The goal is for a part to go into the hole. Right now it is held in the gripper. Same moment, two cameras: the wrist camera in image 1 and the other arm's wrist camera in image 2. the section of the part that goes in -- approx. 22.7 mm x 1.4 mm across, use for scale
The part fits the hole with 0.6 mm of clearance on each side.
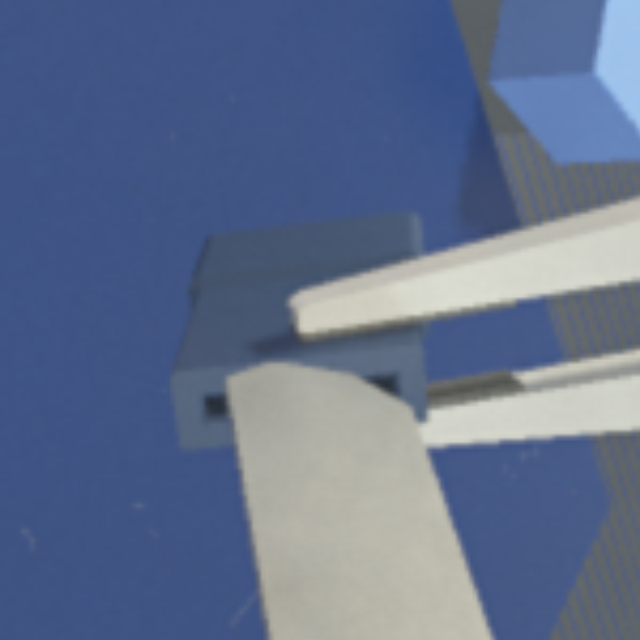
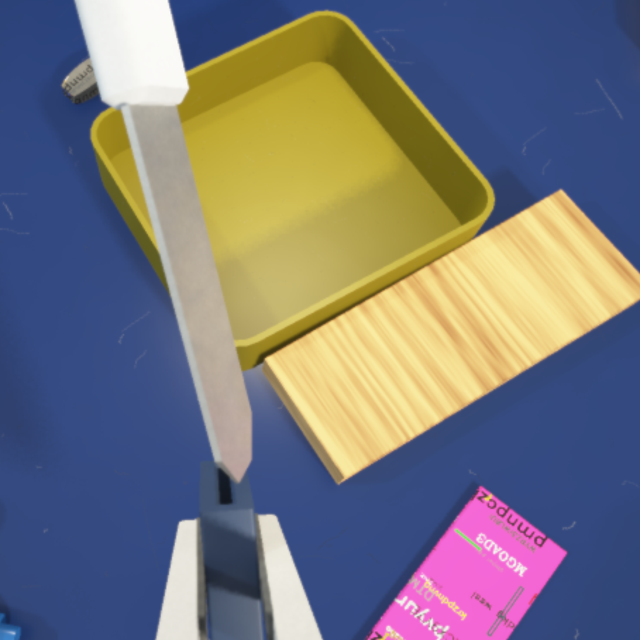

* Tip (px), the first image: (311, 370)
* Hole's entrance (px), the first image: (299, 398)
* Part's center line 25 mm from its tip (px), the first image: (335, 461)
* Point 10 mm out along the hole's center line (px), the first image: (297, 421)
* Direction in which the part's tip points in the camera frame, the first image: [-0.12, -0.52, 0.84]
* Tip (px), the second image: (243, 471)
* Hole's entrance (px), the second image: (224, 482)
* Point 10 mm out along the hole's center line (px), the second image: (220, 435)
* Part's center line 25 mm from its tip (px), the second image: (214, 356)
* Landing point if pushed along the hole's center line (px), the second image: (244, 484)
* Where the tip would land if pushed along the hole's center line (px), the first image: (312, 364)

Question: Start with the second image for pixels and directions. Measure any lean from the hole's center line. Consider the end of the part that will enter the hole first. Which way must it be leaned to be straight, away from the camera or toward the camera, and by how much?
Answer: Toward the camera, 7°

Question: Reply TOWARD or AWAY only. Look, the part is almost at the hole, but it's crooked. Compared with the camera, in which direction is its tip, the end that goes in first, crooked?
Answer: AWAY

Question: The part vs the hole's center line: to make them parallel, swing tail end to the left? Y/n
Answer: No

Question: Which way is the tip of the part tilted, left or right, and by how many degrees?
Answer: Right, 9 degrees

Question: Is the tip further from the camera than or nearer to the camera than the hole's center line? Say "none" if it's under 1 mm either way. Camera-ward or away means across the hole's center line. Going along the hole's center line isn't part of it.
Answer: Nearer

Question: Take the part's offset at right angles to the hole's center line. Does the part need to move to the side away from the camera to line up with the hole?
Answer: Yes

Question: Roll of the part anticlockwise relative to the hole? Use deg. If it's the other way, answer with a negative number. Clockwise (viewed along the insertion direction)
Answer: -19

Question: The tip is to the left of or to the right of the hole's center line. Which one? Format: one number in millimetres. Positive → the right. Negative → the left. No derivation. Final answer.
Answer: 4.2

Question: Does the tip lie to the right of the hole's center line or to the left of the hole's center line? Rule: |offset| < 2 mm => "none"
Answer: Right
